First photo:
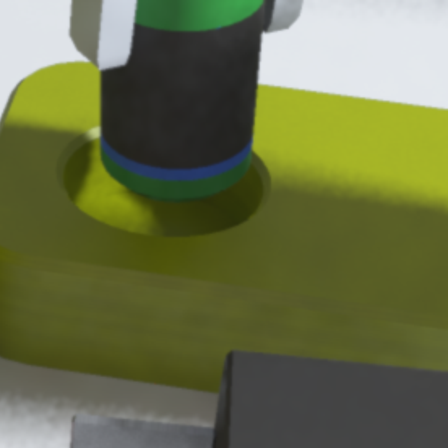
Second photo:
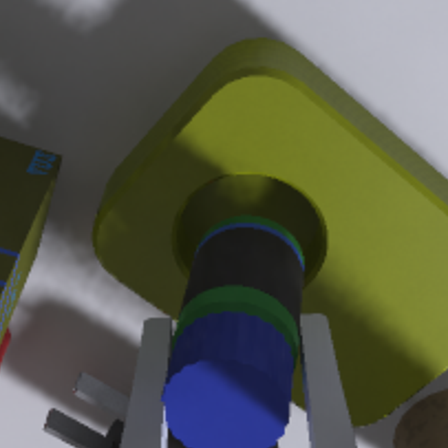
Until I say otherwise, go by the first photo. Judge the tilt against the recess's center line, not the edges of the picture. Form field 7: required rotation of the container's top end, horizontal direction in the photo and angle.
Right, 3.3°
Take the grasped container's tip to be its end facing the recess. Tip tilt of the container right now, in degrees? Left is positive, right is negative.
-3.3°
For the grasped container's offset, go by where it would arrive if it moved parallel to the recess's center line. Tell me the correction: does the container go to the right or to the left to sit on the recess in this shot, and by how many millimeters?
To the left, 1.4 millimeters
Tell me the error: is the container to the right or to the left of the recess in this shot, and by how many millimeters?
To the right, 1.4 millimeters
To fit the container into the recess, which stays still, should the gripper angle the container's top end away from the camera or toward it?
Angle the top end 2.2 degrees away from the camera.
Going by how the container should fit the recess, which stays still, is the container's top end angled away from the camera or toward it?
The top end is angled 2.2 degrees toward the camera.
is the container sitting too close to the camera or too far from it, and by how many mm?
too close to the camera, 1.5 mm
